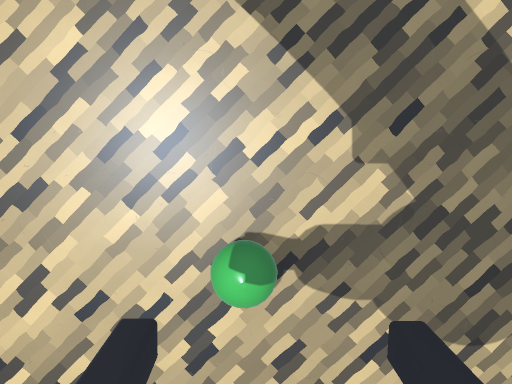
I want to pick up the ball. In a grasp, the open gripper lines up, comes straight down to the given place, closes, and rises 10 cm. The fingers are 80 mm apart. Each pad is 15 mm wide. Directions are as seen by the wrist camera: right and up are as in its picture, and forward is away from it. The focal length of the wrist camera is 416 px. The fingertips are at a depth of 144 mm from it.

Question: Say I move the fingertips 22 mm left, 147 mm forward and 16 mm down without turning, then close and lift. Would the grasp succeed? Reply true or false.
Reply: true

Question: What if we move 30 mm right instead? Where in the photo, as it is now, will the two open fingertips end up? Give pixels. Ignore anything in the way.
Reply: [245, 339] and [474, 341]

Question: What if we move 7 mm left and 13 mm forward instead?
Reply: [147, 328] and [359, 330]
